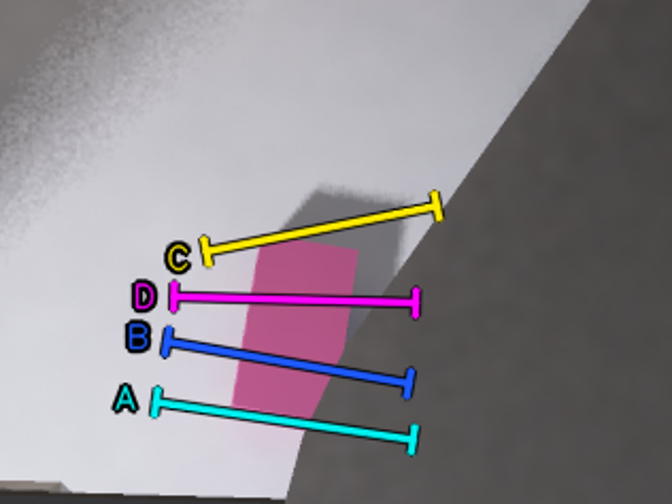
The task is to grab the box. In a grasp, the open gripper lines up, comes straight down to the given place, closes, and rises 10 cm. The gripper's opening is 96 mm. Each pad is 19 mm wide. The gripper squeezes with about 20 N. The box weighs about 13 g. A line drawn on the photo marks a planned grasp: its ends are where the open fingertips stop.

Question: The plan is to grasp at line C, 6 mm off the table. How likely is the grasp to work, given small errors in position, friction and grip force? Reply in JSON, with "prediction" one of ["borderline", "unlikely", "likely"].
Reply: {"prediction": "unlikely"}
